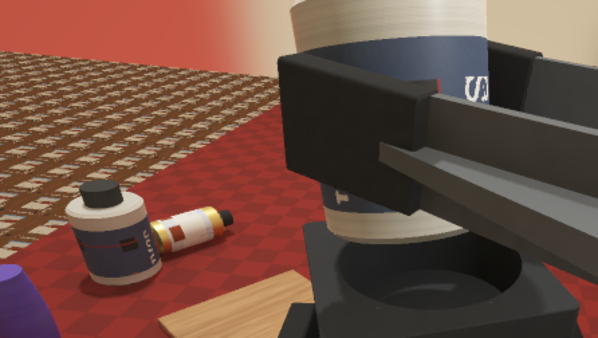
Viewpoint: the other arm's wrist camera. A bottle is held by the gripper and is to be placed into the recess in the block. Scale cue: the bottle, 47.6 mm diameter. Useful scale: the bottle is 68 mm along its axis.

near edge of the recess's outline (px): (432, 309)

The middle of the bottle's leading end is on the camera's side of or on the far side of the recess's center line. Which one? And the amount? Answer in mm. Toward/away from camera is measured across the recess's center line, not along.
3.6 mm to the far side

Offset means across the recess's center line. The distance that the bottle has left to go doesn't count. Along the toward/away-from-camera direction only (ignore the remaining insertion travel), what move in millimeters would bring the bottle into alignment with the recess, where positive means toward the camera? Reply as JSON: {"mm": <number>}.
{"mm": 3.6}
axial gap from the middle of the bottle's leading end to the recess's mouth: 9.5 mm
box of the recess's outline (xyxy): [338, 219, 522, 309]
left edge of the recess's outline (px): (339, 258)
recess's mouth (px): (430, 257)

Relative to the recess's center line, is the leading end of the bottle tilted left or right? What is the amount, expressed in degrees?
5 degrees right

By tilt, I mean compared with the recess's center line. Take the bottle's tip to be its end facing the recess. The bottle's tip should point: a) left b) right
a

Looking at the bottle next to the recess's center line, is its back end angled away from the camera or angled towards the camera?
away
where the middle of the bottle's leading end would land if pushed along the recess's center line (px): (411, 251)
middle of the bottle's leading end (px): (410, 222)
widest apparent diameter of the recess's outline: 183 px
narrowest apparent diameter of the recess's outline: 90 px
